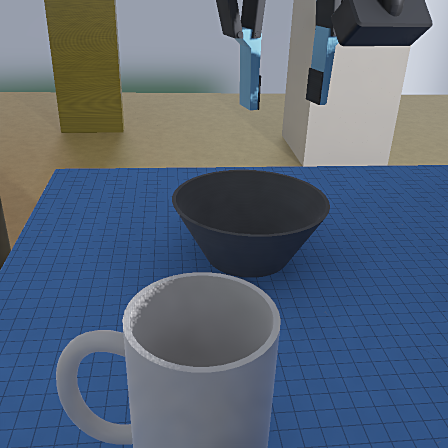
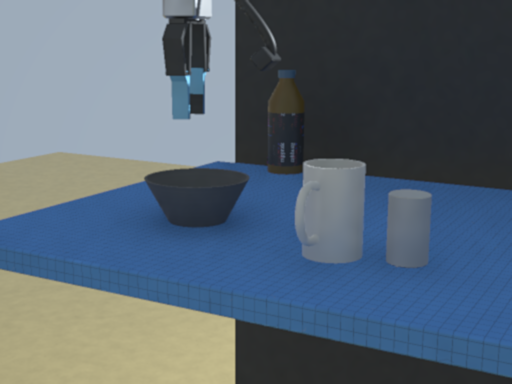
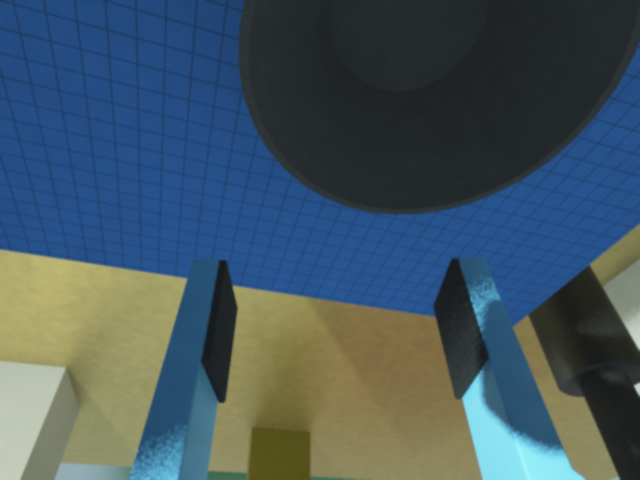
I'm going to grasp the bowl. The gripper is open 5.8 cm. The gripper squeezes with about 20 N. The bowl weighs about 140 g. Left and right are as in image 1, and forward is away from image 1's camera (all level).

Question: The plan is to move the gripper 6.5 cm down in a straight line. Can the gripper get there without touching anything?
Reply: Yes
